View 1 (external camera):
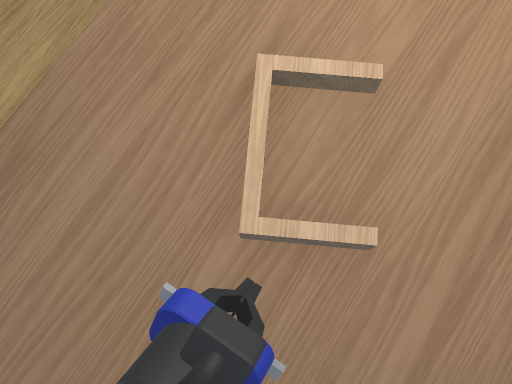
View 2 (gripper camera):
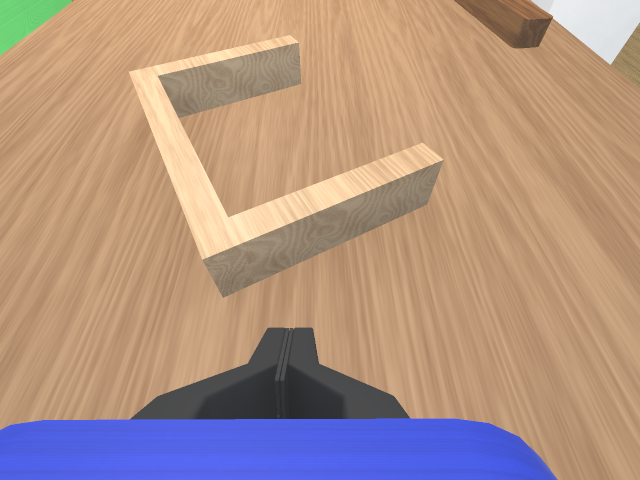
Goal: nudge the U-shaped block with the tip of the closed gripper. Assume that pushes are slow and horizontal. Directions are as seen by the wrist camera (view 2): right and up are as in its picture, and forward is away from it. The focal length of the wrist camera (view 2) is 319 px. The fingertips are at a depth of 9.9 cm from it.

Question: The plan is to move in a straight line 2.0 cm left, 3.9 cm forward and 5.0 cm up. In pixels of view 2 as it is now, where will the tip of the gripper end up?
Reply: [253, 210]

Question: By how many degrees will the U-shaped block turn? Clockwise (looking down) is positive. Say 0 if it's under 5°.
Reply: 0
